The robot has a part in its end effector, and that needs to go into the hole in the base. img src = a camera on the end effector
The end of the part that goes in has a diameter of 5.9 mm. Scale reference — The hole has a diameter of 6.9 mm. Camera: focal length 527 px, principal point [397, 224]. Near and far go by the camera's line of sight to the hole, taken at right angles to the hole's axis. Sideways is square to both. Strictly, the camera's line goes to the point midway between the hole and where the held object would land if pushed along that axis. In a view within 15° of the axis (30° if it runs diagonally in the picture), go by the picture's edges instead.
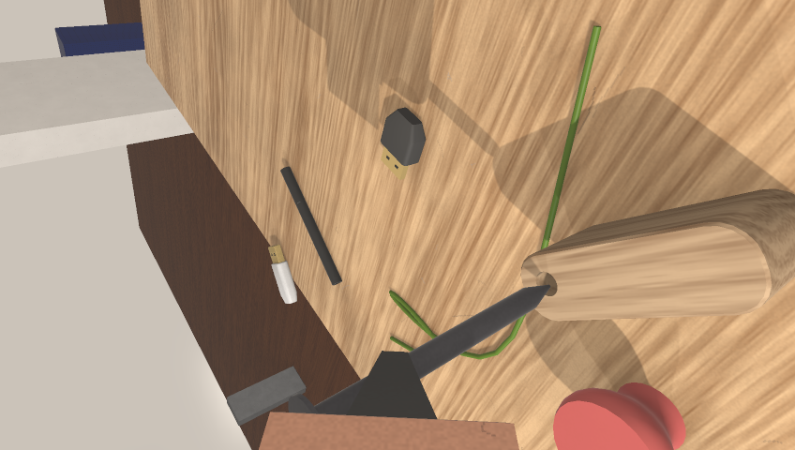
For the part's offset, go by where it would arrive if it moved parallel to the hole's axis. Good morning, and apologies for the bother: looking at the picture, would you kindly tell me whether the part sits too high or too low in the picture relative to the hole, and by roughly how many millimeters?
Too low, by 0.8 mm
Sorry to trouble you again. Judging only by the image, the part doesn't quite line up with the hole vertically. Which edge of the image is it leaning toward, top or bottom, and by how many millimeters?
Bottom, 0.8 mm
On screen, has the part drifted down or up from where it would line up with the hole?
Down
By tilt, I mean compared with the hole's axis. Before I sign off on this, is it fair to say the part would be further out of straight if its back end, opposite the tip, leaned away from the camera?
No
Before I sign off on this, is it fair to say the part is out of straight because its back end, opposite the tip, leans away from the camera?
No
